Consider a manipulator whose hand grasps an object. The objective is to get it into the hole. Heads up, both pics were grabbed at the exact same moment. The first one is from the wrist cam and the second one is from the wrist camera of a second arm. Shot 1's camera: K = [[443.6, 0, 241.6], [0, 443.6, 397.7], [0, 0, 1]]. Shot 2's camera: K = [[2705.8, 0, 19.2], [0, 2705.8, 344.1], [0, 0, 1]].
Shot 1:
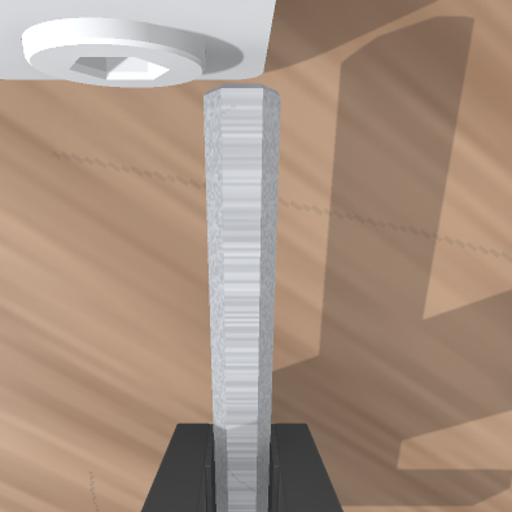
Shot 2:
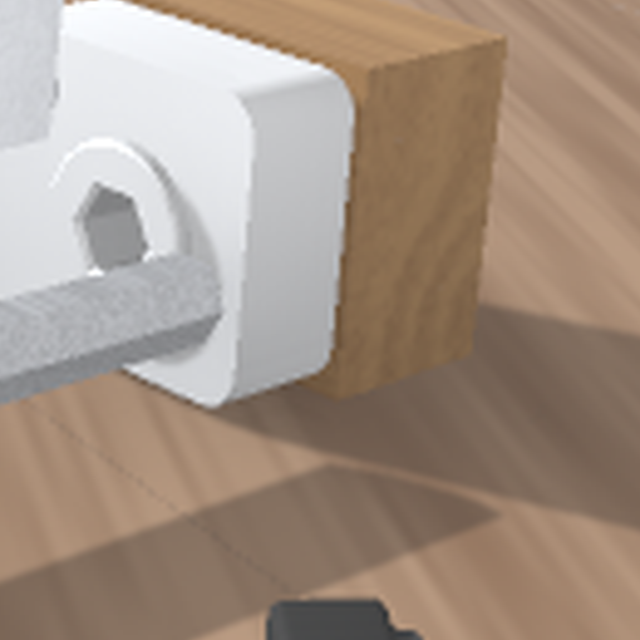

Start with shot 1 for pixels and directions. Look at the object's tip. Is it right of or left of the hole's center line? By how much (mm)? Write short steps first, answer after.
Tip at (242, 90), hole at (119, 69)
Gap along the axis ≈ 1.8 mm
Pushed straight in, it lands at (242, 73)
Its miss has a component of 122.7 px right
Scale that way ≈ 8.11 px/mm
Offset = 122.7 / 8.11 = 15.1 mm
So: 15.1 mm right

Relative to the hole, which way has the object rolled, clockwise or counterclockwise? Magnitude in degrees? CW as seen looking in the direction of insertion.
0 degrees
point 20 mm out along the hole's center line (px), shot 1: (135, 241)
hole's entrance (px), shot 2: (110, 236)
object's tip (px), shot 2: (194, 296)
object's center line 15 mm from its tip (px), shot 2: (89, 326)
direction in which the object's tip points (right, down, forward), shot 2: [0.75, -0.22, 0.62]
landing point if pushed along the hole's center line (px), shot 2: (207, 292)

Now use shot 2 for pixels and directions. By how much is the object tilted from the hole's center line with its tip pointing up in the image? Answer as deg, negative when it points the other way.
0
